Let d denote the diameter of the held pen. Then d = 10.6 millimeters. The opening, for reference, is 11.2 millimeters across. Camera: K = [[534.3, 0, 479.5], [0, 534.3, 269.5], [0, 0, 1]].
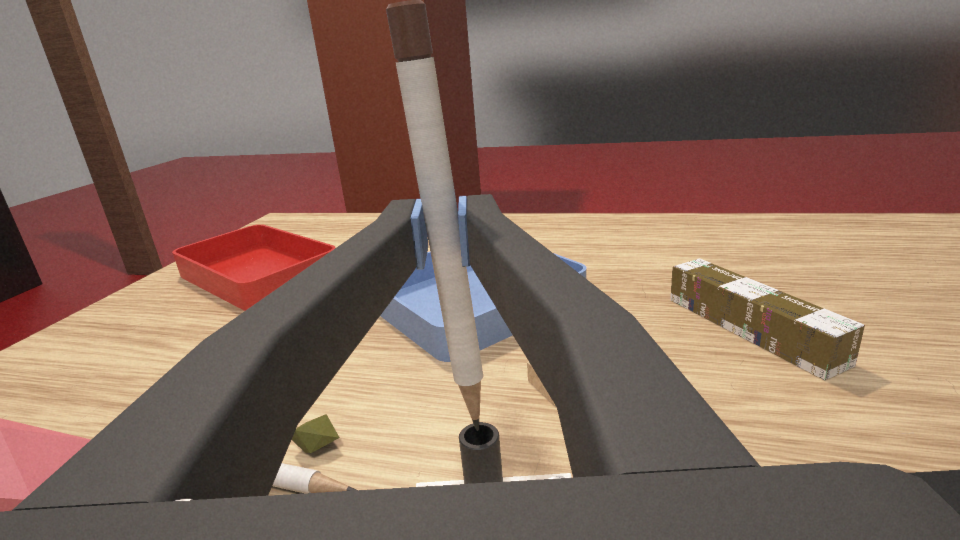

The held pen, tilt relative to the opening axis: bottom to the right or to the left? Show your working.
Bottom at (477, 429)
50 mm back along its center line: (457, 311)
If it were straight, that would be at (465, 310)
The difference has a component of 7.9 px to the left
At about 3.0 px/mm, that's 7.9 / 3.0 = 2.6 mm
Its top leans asin(2.6 / 50) = 3° that way, so its bottom points to the right
Answer: Right
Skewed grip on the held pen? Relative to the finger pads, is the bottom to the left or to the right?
Right
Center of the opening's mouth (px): (478, 434)
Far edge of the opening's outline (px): (477, 425)
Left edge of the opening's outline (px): (463, 436)
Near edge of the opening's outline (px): (479, 445)
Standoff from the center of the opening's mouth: 3.2 mm
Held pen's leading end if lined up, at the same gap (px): (478, 428)
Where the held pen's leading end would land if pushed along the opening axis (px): (478, 436)
